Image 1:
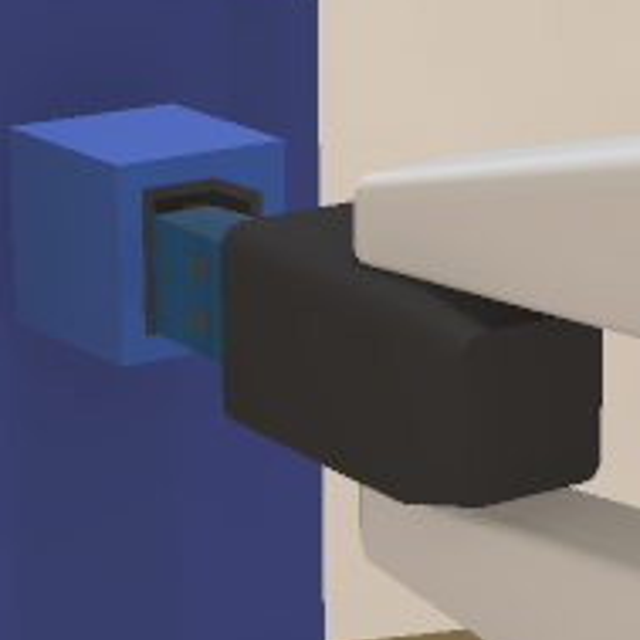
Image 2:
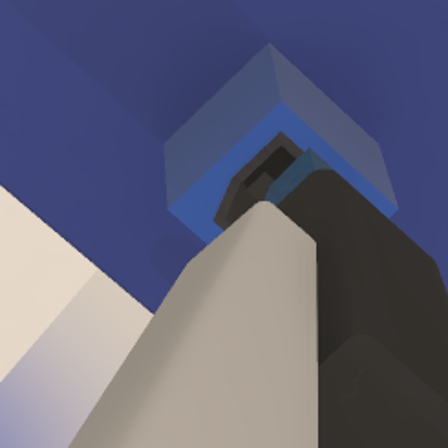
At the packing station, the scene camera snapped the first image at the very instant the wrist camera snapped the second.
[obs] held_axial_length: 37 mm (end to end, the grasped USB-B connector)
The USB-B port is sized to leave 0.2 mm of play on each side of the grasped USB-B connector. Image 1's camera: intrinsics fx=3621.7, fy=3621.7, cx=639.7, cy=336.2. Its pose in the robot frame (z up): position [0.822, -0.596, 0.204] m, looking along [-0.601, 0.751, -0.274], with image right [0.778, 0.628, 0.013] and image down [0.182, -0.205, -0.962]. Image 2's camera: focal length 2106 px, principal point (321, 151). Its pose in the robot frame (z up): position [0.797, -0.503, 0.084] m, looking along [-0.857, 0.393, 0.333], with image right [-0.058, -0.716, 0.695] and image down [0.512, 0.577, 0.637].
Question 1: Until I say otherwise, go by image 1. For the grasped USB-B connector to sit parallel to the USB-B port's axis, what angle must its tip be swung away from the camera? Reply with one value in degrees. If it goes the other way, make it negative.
0
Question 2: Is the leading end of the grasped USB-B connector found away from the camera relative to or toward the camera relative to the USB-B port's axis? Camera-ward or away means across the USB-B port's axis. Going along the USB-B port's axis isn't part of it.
toward
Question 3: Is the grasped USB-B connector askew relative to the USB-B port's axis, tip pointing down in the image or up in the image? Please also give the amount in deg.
up, 1°
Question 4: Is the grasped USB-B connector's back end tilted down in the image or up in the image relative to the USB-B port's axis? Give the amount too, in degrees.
down, 1°
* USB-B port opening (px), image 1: (203, 252)
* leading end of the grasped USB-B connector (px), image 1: (201, 265)
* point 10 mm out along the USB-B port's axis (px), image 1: (286, 283)
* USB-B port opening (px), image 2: (283, 209)
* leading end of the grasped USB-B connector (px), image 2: (312, 209)
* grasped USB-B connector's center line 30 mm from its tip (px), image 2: (351, 380)
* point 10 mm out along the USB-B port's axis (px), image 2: (293, 261)
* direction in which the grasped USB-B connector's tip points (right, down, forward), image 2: [-0.09, -0.36, 0.93]
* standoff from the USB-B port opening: 3.7 mm
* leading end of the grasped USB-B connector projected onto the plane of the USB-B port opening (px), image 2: (308, 190)
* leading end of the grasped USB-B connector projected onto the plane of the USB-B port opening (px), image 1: (171, 253)
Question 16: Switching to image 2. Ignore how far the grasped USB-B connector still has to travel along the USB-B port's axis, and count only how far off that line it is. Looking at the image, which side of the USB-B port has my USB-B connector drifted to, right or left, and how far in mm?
Right, 2.3 mm
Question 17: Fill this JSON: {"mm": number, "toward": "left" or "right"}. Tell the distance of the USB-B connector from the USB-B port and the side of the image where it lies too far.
{"mm": 2.3, "toward": "right"}
